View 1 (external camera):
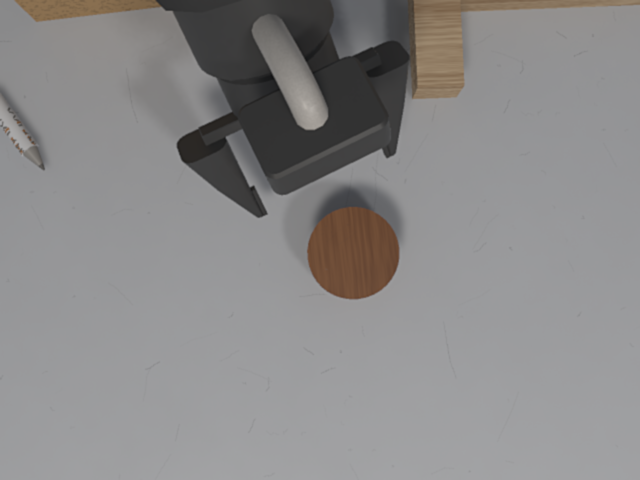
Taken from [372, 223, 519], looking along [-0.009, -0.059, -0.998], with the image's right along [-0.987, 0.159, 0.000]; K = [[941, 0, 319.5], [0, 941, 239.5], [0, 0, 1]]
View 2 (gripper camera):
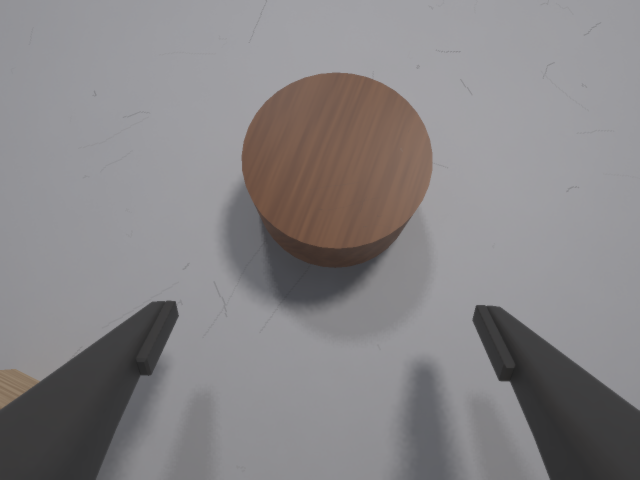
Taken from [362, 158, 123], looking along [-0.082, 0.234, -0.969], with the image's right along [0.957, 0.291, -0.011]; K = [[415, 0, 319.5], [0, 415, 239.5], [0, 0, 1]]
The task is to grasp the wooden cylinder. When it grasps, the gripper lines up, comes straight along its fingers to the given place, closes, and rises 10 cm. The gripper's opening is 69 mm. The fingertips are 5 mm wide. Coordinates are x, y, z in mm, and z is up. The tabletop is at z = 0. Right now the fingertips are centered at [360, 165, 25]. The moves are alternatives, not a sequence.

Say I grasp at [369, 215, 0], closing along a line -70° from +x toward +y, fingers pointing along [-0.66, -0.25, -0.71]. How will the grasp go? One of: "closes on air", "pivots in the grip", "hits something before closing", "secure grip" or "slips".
hits something before closing

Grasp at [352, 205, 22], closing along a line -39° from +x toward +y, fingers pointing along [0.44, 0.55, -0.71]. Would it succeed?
Yes.

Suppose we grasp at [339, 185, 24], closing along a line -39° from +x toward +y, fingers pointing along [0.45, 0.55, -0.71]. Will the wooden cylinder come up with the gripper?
No

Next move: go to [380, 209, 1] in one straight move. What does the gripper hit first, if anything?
The wooden cylinder

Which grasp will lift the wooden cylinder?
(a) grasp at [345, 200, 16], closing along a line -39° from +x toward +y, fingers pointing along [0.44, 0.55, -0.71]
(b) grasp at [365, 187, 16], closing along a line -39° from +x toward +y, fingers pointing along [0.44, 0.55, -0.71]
(a)
